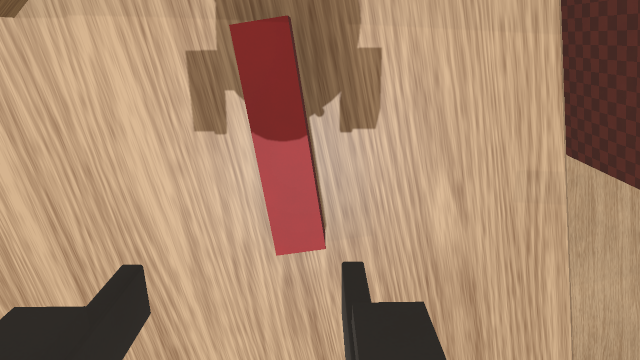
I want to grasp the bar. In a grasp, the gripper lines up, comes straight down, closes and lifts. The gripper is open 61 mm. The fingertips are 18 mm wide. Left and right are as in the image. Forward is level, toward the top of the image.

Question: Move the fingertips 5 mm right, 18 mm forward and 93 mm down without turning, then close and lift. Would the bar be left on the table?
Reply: Yes.

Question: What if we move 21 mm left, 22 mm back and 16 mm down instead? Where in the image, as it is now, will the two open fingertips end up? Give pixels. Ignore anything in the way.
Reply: (115, 316) and (281, 313)
